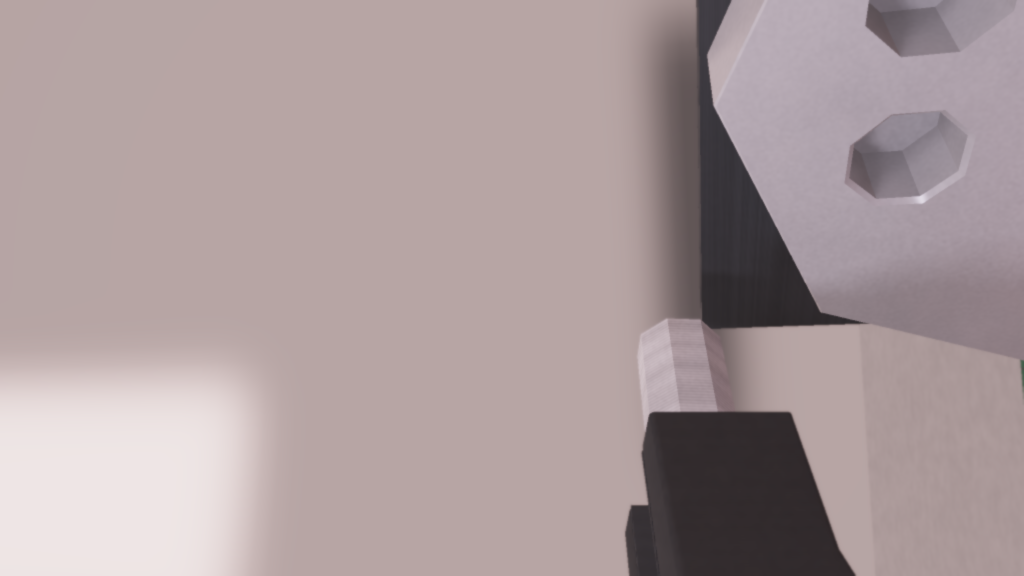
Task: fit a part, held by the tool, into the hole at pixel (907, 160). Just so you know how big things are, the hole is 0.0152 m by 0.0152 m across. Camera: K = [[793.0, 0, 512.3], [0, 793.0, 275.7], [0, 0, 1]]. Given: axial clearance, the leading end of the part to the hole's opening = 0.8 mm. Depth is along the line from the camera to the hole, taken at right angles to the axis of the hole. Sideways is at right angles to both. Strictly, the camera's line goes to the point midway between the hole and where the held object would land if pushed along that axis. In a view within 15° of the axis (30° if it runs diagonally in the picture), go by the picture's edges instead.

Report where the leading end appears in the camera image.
(678, 346)
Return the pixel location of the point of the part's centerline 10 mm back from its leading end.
(684, 387)
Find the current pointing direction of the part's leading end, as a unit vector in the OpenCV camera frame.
[0.05, -0.66, 0.75]
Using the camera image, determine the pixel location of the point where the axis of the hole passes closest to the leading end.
(909, 164)
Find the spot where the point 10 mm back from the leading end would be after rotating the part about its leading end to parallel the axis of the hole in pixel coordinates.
(680, 389)
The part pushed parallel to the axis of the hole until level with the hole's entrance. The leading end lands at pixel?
(677, 343)
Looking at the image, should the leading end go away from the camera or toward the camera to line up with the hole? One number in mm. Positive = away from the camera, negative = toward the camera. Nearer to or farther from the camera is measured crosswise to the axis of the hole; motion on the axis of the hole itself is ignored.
-33.1
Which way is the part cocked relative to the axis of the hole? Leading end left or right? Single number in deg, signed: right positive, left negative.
-5
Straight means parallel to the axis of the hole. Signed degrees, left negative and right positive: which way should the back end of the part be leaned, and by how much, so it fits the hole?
-5°
